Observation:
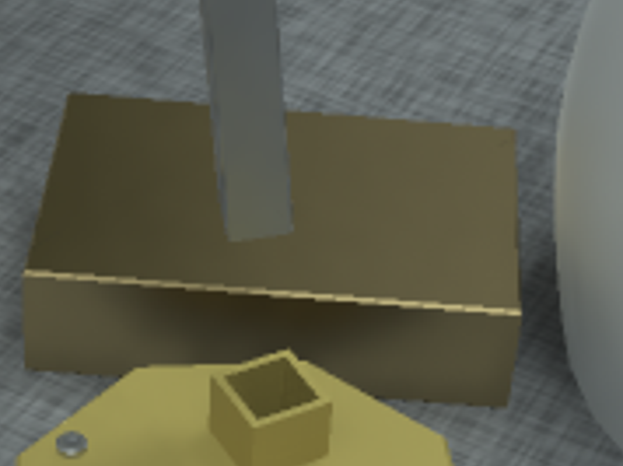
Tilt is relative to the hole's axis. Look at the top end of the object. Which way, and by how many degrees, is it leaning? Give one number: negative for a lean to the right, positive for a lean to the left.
+6°
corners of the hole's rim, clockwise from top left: (223, 376), (285, 356), (320, 398), (257, 420)
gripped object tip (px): (255, 215)
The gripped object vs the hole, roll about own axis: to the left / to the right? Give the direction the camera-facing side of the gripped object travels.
left
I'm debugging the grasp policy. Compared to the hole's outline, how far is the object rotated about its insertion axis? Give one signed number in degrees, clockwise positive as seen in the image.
20°
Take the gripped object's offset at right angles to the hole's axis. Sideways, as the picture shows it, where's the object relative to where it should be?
Too far left
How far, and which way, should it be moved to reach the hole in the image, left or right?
4.1 mm right
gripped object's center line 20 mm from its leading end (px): (247, 114)
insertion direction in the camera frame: [-0.07, 0.78, 0.62]
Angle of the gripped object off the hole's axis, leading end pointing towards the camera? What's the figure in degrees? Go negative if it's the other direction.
-6
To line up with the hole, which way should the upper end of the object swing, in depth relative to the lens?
Away from the lens
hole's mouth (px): (271, 387)
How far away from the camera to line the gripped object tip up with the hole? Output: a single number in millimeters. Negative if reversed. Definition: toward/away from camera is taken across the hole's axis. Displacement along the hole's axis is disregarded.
-7.0
